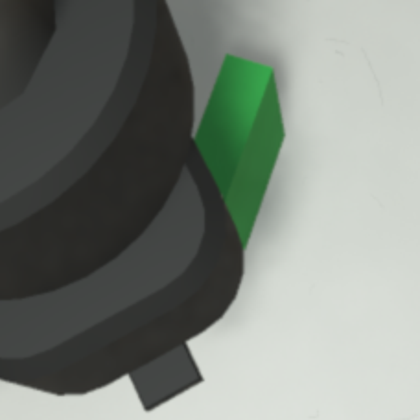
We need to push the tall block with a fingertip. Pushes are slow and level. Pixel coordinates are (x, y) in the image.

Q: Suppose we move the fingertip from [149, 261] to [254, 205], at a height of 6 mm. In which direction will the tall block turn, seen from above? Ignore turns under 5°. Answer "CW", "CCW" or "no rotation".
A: CCW
